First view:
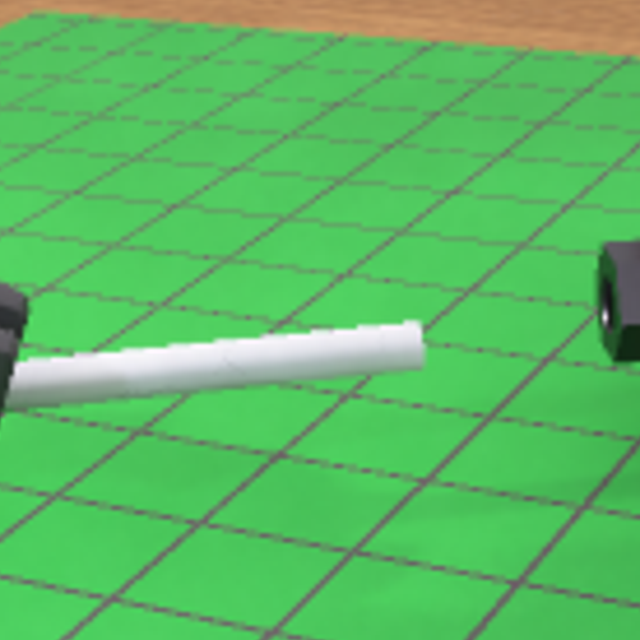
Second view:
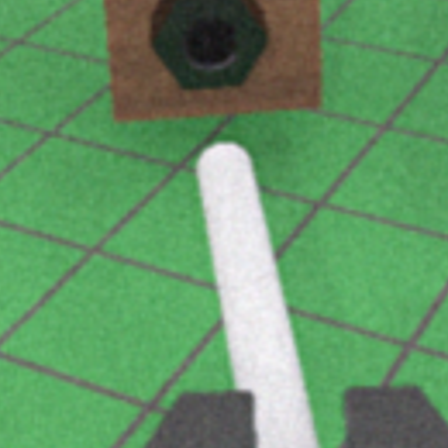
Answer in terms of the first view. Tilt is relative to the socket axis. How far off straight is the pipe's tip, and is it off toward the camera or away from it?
3°, away from the camera
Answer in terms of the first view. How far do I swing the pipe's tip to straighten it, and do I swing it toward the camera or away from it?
3°, toward the camera
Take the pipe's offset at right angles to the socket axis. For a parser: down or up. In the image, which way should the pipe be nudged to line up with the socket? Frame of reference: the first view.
up
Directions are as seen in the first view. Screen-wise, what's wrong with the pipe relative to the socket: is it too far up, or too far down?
It's too far down on the screen.
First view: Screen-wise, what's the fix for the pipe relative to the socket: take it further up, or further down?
Take it further up on the screen.
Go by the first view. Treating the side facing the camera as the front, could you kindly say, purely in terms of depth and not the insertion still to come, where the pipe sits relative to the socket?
Behind it
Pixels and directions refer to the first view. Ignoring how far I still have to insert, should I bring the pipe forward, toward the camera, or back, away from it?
I should bring it forward.
